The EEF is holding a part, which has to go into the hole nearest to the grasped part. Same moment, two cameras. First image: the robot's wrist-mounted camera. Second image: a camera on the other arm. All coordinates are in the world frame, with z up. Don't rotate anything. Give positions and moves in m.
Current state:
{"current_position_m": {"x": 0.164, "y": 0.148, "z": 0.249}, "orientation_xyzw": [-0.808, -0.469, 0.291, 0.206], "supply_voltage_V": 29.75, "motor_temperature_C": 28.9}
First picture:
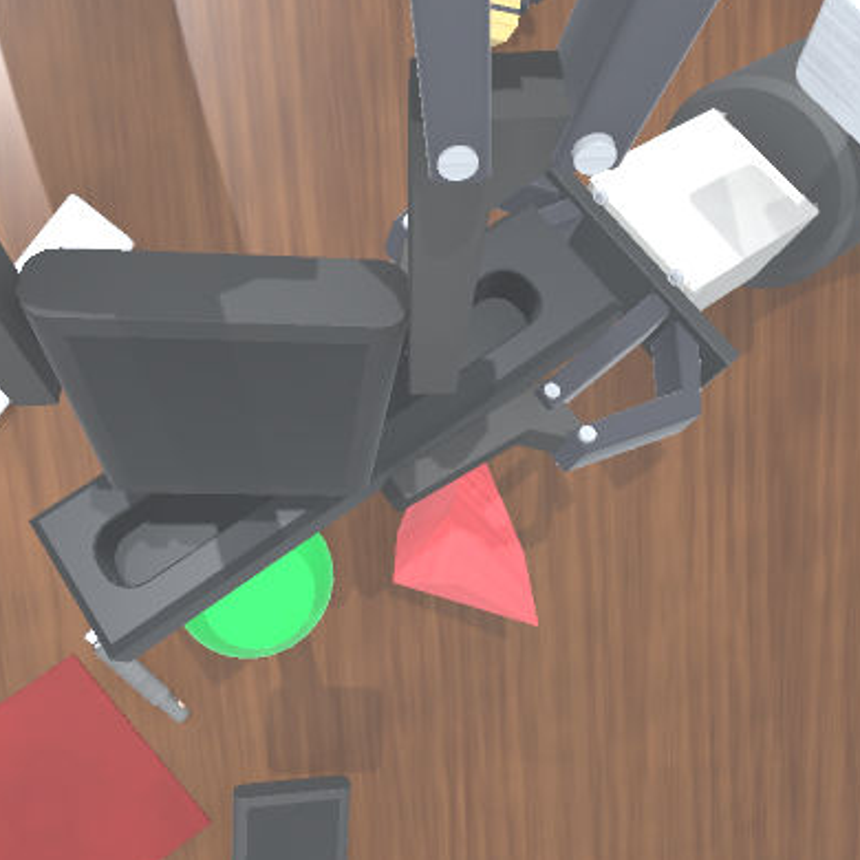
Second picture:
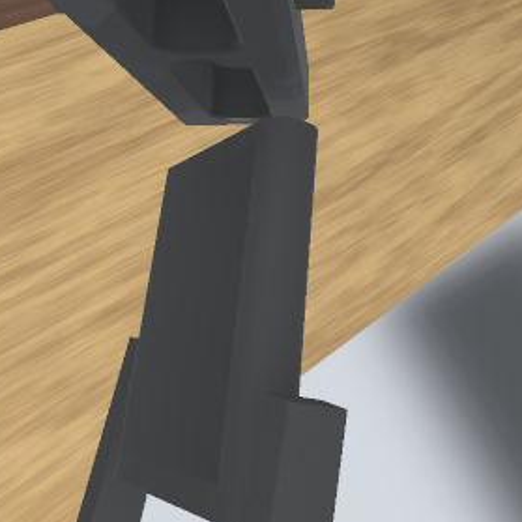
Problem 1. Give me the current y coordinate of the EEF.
0.148 m
